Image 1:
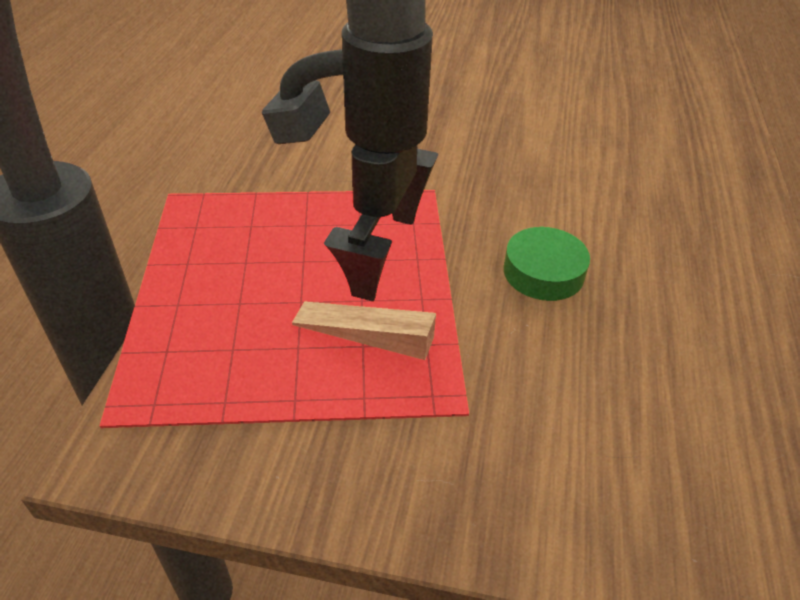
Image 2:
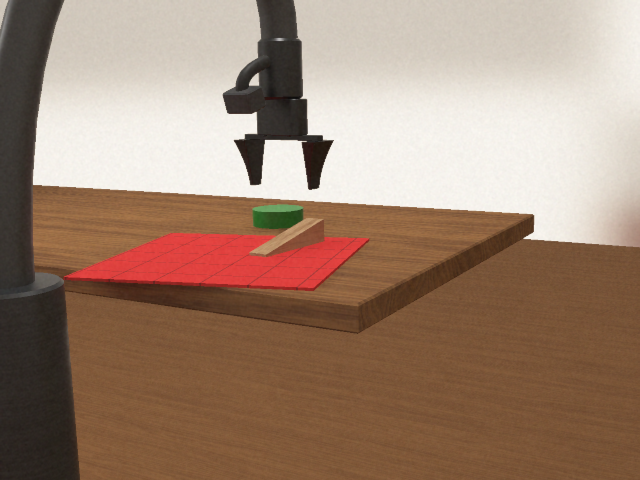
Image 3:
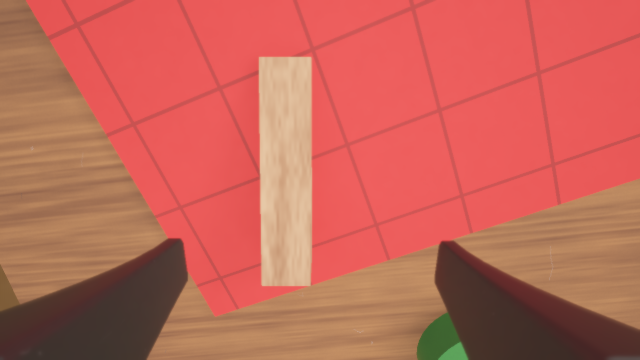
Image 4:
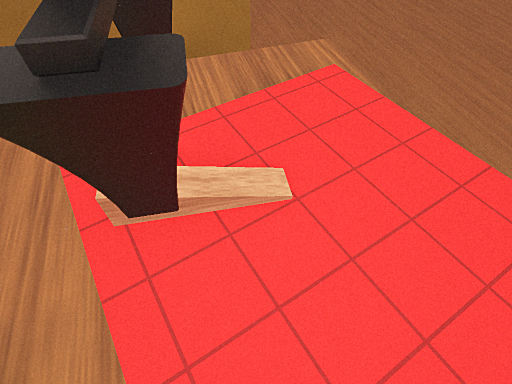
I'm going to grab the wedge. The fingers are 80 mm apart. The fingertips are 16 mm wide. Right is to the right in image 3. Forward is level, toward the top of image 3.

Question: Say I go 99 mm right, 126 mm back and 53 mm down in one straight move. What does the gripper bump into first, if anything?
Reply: The plastic cylinder
